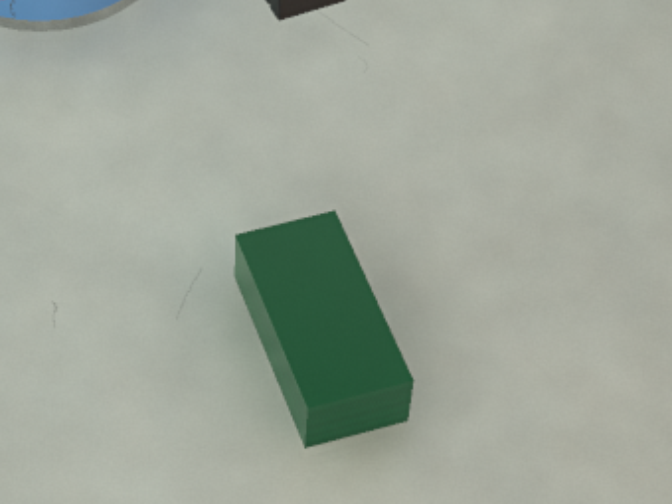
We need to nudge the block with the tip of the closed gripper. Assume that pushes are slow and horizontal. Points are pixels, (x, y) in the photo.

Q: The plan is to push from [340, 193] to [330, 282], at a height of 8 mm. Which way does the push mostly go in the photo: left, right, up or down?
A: down

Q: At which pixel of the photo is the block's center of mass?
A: [320, 326]

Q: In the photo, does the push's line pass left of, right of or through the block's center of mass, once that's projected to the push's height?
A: Through it

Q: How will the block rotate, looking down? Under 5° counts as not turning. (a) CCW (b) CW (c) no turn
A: c
